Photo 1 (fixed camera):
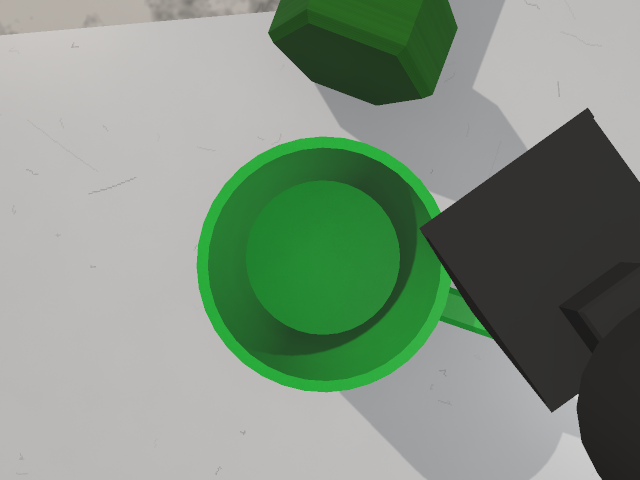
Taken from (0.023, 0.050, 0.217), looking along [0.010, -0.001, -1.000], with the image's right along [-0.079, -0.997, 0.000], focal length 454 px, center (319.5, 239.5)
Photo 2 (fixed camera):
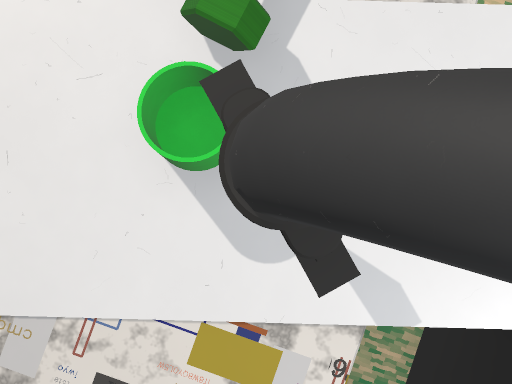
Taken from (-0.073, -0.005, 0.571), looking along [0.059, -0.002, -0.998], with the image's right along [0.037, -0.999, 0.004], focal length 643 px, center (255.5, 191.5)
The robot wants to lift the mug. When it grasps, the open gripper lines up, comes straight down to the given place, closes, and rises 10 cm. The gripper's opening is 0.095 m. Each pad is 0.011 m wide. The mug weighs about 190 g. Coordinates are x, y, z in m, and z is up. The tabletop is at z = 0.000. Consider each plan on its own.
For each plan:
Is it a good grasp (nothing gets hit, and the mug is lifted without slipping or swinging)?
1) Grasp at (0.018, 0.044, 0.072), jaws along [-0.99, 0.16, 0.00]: Yes.
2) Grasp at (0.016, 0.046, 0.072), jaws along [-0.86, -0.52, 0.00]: Yes.
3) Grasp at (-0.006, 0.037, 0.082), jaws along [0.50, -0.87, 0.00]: No.
